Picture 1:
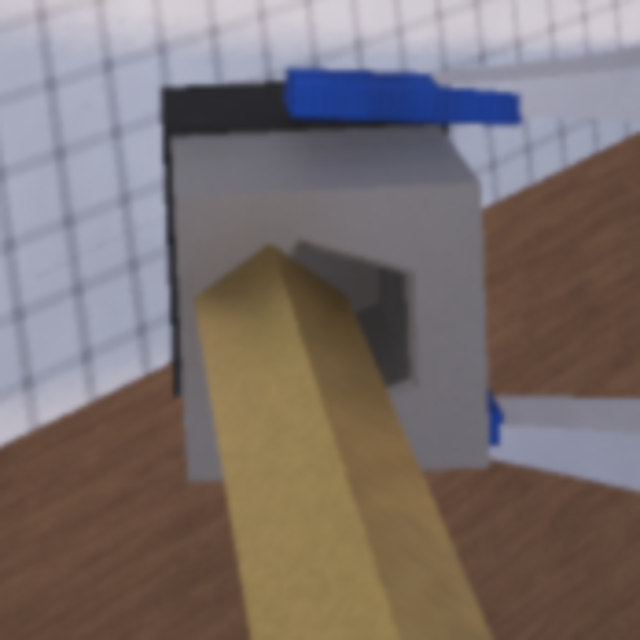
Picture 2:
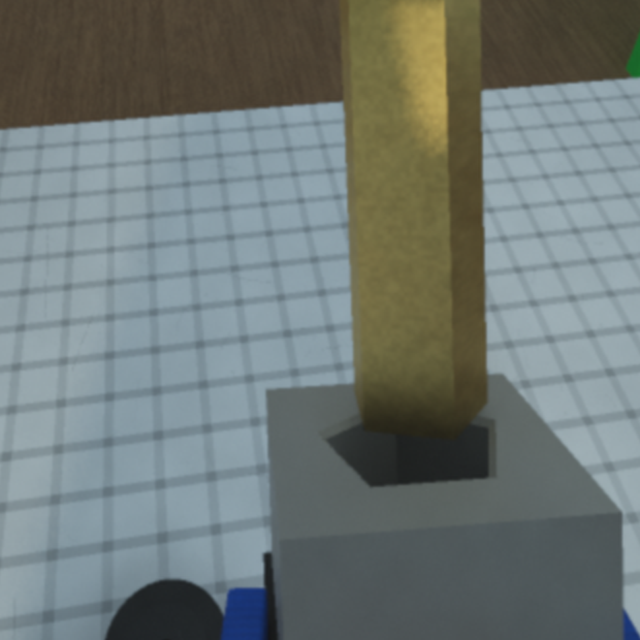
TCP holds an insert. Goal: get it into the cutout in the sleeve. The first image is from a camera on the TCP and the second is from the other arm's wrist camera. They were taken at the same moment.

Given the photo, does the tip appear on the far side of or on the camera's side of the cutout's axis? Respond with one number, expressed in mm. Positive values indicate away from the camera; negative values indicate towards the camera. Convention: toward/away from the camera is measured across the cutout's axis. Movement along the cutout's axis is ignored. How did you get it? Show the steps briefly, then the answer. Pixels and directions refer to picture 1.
Picture 1: tip at [270, 320], cutout at [333, 333]
Picture 2: tip at [416, 406], cutout at [413, 440]
Let g be the gap along the axis, d the offset away from picture 1's camera, and s the offset to the right in picture 1
s ≈ -8.0 mm
In picture 1 it looks -3.9 mm out along the axis: 0.41 g + 0.91 d + 0.04 s = -3.9
In picture 2 it looks 4.7 mm out along the axis: 0.9 g - 0.18 d - 0.4 s = 4.7
Solving: g = 0.8 mm, d = -4.3 mm
Answer: -4.3

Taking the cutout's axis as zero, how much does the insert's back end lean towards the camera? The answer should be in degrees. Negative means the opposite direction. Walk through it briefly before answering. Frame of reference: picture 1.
If it were straight, the insert would be seen about 23° from end-on
It's seen about 24° from end-on
Its back end leans 24 - 23 = 1° away from the camera, so its tip points towards the camera
Answer: -1

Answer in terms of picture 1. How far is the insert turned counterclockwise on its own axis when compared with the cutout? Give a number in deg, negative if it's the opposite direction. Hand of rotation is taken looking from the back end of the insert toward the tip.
-20

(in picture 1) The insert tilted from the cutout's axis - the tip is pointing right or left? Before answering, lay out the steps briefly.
Tip at [270, 320]
50 mm back along its center line: [326, 519]
If it were straight, that would be at [310, 515]
The difference has a component of 14.6 px right
At about 9.63 px/mm, that's 14.6 / 9.63 = 1.5 mm
Its back end leans asin(1.5 / 50) = 2° that way, so its tip points left
Answer: Left
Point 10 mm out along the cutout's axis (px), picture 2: [411, 371]
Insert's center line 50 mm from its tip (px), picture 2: [407, 81]
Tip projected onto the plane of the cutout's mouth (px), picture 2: [417, 411]
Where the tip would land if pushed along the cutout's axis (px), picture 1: [269, 318]

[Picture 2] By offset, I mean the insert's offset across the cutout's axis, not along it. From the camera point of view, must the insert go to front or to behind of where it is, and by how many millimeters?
To front, 9.1 mm

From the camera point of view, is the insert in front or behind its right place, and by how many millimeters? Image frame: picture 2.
Behind, 9.1 mm
